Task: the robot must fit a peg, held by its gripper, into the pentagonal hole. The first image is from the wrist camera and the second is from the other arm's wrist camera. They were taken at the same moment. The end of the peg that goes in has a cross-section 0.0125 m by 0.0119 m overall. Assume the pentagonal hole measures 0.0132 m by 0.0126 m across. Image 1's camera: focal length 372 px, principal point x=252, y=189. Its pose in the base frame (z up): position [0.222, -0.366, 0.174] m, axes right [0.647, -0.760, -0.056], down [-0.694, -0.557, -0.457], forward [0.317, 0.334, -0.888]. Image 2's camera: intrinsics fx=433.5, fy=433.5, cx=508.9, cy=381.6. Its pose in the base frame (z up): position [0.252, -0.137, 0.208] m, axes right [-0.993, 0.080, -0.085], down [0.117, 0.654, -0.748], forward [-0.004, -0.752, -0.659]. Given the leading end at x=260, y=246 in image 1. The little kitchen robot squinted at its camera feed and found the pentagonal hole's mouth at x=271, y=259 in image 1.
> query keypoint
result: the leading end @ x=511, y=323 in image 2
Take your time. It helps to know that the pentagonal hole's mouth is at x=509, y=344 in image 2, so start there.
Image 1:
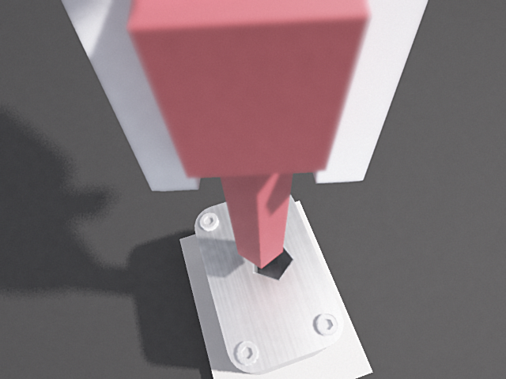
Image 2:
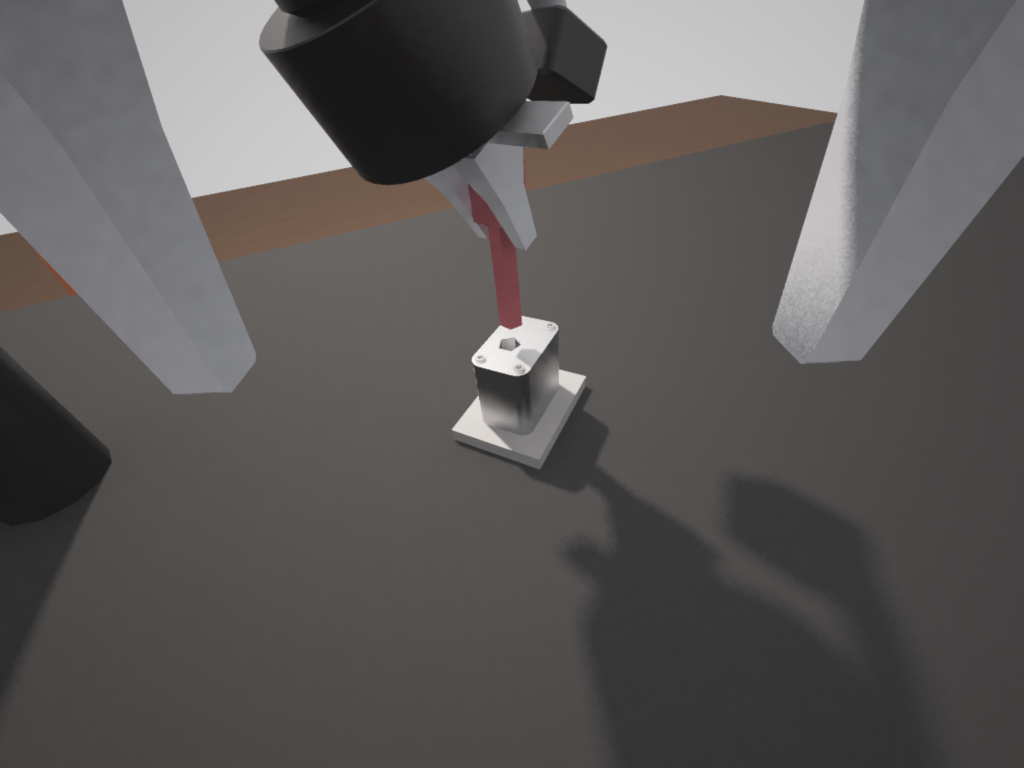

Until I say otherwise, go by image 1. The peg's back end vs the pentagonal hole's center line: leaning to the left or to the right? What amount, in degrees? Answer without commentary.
1.3° right

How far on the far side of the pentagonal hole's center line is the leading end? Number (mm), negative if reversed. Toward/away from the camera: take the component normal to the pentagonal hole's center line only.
-0.5

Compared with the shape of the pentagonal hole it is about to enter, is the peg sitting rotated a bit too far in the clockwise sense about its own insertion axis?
Yes

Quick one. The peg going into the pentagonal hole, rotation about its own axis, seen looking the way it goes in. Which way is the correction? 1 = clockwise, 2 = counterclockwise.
2
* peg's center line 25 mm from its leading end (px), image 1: x=258, y=211
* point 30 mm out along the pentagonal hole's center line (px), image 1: x=270, y=224
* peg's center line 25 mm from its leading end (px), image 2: x=507, y=283
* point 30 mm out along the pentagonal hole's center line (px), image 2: x=504, y=299
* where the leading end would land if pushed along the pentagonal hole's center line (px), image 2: x=513, y=345
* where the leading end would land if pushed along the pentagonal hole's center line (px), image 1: x=261, y=261

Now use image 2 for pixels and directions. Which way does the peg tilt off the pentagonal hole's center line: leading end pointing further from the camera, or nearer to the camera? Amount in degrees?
1.4° nearer

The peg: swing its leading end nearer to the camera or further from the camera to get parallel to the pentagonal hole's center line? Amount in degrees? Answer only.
1.4° further
